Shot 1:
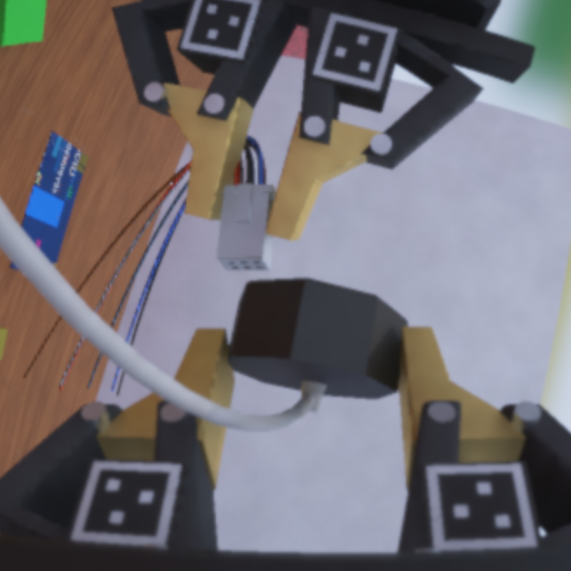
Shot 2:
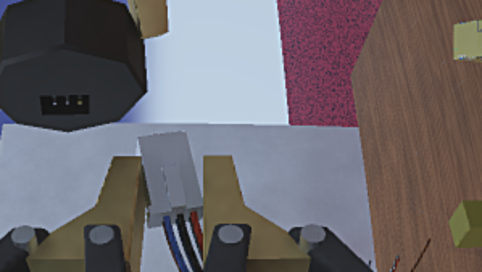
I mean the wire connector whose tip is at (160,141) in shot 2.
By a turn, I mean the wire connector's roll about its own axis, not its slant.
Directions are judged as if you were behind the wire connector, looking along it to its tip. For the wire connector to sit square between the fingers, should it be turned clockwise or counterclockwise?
counterclockwise
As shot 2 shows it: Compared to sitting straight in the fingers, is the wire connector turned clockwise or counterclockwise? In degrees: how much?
9° clockwise
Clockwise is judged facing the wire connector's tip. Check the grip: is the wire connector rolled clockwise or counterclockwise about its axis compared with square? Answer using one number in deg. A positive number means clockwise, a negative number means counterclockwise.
-9
